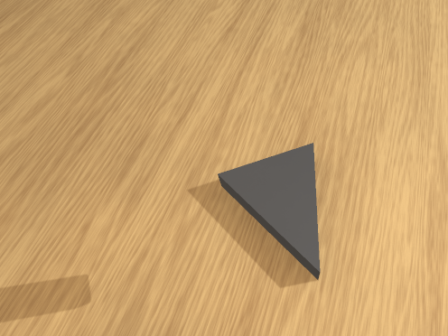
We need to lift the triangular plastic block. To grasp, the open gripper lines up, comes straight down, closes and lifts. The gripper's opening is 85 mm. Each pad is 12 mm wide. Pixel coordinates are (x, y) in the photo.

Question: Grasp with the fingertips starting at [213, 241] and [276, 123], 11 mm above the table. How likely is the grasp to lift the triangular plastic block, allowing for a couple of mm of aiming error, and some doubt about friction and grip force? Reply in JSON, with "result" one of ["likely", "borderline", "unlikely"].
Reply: {"result": "borderline"}
